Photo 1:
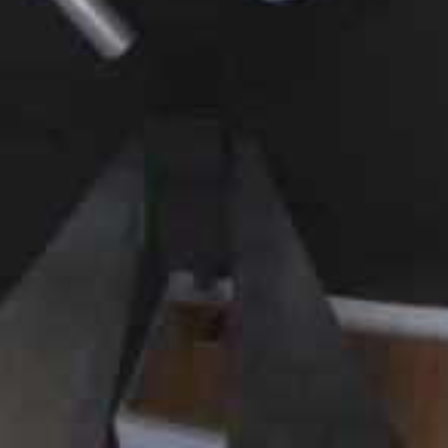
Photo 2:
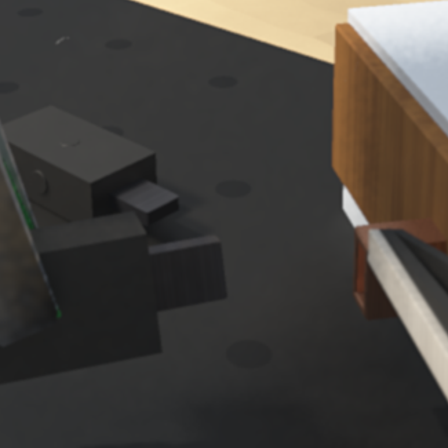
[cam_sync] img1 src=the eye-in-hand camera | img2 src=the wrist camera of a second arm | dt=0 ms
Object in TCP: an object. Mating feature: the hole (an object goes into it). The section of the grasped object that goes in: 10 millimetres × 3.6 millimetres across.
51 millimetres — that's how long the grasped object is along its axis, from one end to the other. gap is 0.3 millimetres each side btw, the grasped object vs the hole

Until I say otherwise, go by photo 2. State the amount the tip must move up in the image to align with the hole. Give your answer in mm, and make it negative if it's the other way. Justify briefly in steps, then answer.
Tip at [221, 266], hole at [359, 273]
Gap along the axis ≈ 23.9 mm
Pushed straight in, it lands at [360, 251]
Its miss has a component of 21.7 px up in the image
Scale that way ≈ 6.03 px/mm
Offset = 21.7 / 6.03 = 3.6 mm
Answer: -3.6
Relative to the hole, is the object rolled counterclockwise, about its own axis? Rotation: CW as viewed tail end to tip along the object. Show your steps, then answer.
Across its tip, its midline runs from [218, 239] to [225, 293]
Matched to the hole, that would run from [220, 241] to [223, 290]
So it's rolled about 13° counterclockwise
Answer: yes
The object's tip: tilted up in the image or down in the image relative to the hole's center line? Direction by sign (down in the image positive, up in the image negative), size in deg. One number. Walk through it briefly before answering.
Tip at [221, 266]
20 mm back along its center line: [103, 288]
If it were straight, that would be at [102, 279]
The difference has a component of 9.0 px down in the image
At about 6.22 px/mm, that's 9.0 / 6.22 = 1.4 mm
Its tail end leans asin(1.4 / 20) = 4° that way, so its tip points up in the image
Answer: -4
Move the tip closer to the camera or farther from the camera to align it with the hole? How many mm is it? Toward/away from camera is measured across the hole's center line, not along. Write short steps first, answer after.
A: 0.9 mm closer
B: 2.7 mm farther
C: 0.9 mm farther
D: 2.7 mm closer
Photo 2: tip at [221, 266], hole at [359, 273]
Photo 1: tip at [205, 274], hole at [215, 320]
Let g be the gap along the axis, d the offset away from photo 2's camera, and s the offset downward in photo 2
s ≈ -3.6 mm
In photo 2 it looks 22.3 mm out along the axis: 0.96 g + 0.27 d = 22.3
In photo 1 it looks -1.5 mm across the axis (right is positive): 0.96 d - 0.29 s = -1.5
Solving: g = 24.0 mm, d = -2.7 mm
Answer: B
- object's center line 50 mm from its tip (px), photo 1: [185, 90]
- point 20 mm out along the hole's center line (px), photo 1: [212, 269]
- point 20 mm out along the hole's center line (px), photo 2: [244, 286]
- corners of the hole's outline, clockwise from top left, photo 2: [356, 240], [364, 252], [362, 306], [355, 292]
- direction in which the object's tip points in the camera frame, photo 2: [0.98, -0.15, 0.15]
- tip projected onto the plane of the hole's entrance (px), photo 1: [209, 335]
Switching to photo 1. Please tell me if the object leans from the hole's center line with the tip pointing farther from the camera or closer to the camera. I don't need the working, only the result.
closer
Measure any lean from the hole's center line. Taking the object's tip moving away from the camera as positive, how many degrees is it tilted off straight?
-4°
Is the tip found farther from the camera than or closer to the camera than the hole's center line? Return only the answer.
closer
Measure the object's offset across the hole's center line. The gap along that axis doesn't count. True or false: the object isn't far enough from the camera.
True
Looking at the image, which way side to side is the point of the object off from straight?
Right
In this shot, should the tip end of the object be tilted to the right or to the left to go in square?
It should be tilted to the left.
